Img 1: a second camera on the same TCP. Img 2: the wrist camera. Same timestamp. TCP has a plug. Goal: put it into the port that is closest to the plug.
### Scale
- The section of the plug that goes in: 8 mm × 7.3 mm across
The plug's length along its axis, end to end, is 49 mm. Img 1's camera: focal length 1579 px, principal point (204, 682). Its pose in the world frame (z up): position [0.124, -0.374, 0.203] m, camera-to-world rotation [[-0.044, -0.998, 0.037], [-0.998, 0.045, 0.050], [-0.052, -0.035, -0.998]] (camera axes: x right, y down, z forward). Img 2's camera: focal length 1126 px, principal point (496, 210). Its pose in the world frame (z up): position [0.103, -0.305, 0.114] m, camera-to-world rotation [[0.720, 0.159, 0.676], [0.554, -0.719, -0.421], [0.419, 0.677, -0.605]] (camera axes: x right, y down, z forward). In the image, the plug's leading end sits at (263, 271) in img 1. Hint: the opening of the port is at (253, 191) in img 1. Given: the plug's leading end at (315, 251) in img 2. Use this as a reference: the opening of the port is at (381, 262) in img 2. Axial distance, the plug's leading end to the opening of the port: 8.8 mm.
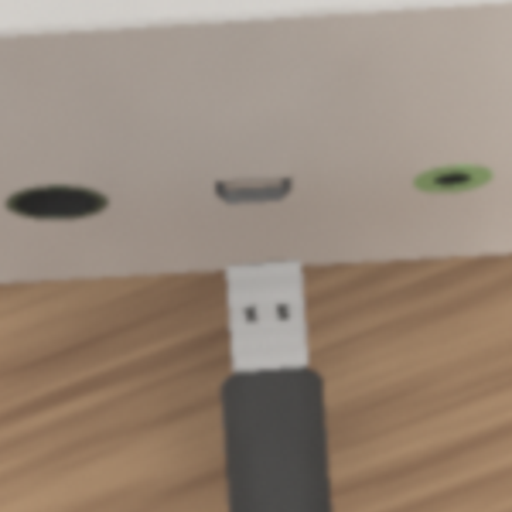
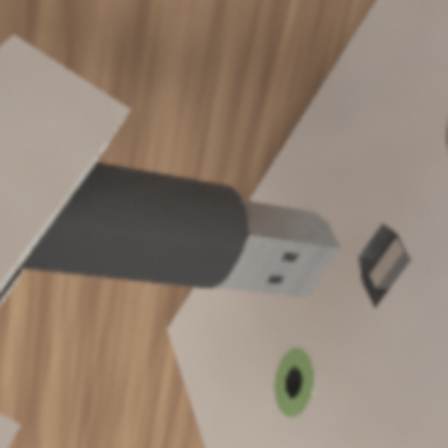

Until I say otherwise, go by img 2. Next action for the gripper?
Move the plug 1.1 mm towards the camera. Then guide it straight in.
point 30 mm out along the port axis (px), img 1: (265, 460)
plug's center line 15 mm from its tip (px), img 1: (273, 405)
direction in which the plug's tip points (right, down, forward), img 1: [-0.07, -1.00, 0.04]
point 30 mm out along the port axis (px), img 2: (148, 224)
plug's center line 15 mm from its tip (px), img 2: (197, 234)
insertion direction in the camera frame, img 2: [0.72, 0.16, 0.68]
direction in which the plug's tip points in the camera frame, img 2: [0.73, 0.14, 0.67]
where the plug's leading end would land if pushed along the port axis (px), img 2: (375, 261)
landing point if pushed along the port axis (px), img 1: (260, 193)
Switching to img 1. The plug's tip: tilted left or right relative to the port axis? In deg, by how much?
left, 1°
